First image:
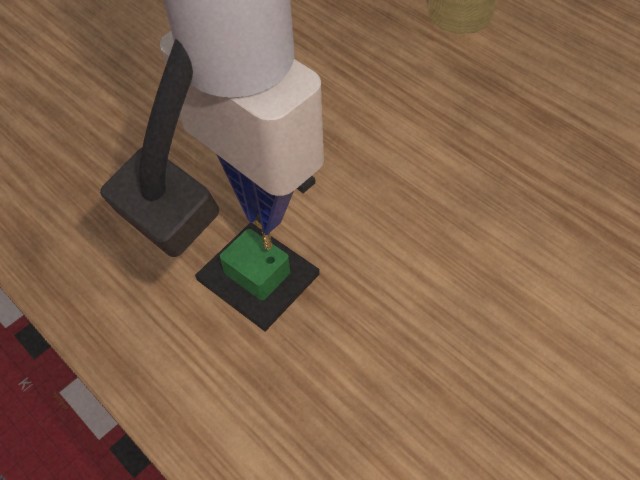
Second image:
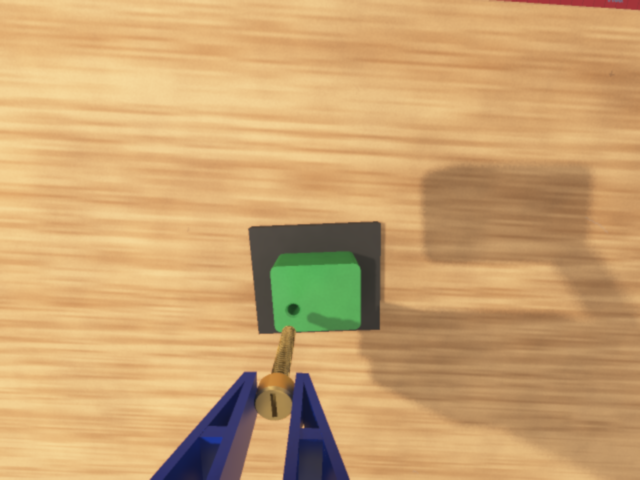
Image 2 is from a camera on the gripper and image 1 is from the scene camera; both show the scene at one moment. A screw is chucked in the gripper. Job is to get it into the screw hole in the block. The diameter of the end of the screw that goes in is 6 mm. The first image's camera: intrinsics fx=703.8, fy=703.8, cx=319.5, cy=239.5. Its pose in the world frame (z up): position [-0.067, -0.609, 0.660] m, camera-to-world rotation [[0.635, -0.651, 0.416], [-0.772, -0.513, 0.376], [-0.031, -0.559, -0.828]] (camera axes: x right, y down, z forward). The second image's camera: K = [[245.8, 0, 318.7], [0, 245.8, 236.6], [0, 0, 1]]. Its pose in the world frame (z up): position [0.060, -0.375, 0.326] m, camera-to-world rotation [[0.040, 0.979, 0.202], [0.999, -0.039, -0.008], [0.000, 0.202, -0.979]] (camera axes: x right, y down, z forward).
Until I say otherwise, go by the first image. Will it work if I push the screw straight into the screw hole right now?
Yes. It's lined up and straight, so slide it straight in.
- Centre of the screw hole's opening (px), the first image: (270, 259)
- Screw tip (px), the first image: (268, 246)
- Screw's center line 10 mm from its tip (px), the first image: (266, 238)
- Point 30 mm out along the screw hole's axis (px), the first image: (266, 236)
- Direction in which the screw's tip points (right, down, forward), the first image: [0.03, 0.56, 0.83]
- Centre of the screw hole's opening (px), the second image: (293, 310)
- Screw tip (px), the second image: (289, 331)
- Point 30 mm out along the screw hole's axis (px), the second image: (285, 350)
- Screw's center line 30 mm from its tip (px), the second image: (276, 390)
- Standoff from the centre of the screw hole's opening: 18 mm
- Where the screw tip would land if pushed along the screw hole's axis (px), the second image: (293, 310)
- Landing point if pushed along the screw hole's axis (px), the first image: (270, 259)
